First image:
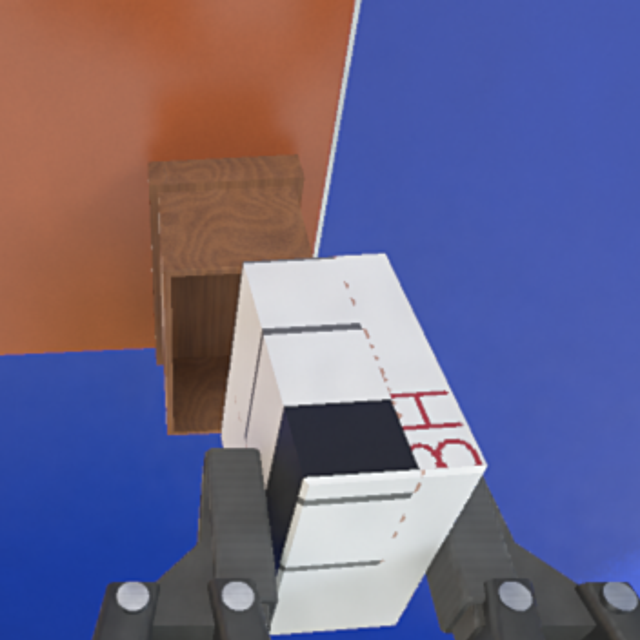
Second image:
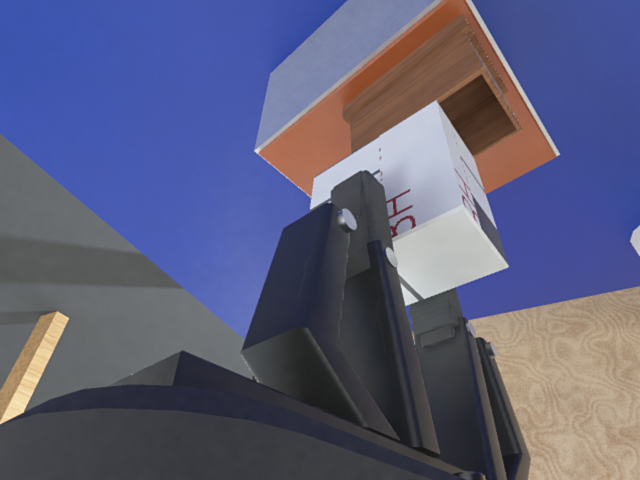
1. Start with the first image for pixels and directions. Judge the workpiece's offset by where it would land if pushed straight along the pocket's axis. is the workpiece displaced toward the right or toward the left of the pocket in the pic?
toward the right
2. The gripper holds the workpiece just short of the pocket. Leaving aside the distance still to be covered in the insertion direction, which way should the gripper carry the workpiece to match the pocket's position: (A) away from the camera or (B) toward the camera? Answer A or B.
A
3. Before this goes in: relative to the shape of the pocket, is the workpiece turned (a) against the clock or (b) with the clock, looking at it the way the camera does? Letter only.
b
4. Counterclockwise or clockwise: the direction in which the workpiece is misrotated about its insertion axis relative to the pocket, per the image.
clockwise
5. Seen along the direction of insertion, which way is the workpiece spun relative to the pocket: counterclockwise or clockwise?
It's spun clockwise.
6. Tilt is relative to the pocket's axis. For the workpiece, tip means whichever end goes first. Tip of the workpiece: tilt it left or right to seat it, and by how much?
Right by 3.8°
